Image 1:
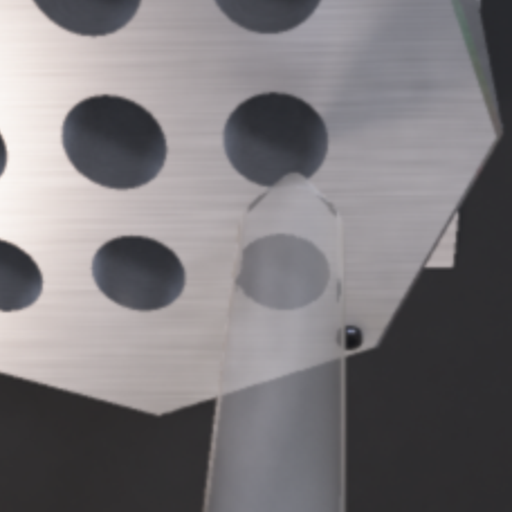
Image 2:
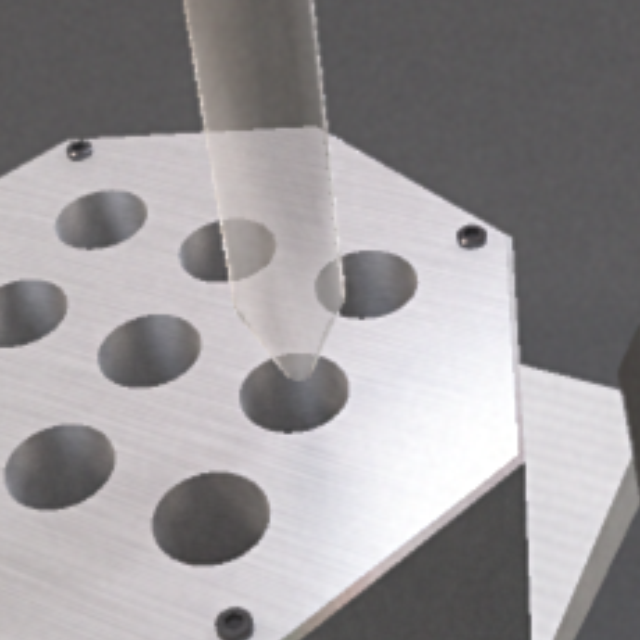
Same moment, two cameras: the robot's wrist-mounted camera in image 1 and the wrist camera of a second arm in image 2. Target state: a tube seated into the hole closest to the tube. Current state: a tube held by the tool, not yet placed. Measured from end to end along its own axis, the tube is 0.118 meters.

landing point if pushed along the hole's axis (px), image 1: [295, 156]
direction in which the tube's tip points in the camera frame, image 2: [0.13, 0.81, 0.58]
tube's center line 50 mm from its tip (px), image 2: [266, 133]
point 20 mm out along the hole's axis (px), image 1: [271, 202]
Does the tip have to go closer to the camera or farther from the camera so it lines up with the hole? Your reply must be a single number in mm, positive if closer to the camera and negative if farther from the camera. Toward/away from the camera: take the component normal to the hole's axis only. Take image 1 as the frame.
3
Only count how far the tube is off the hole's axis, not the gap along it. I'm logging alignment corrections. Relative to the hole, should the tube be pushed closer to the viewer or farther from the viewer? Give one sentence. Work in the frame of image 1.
It should be pushed closer to the viewer.
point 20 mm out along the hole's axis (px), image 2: [280, 310]
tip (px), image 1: [294, 184]
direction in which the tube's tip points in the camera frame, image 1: [0.02, -0.73, 0.68]
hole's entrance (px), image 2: [294, 392]
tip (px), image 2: [298, 371]
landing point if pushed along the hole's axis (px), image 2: [305, 409]
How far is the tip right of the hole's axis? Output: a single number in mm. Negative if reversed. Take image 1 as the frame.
4
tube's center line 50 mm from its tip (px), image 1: [283, 357]
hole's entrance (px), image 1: [275, 142]
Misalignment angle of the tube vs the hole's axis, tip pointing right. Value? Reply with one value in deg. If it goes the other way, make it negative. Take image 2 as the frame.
-1
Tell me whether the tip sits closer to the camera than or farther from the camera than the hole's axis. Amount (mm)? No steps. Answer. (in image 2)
closer, 5 mm
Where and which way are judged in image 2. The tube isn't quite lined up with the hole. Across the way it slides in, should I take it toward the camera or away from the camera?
away
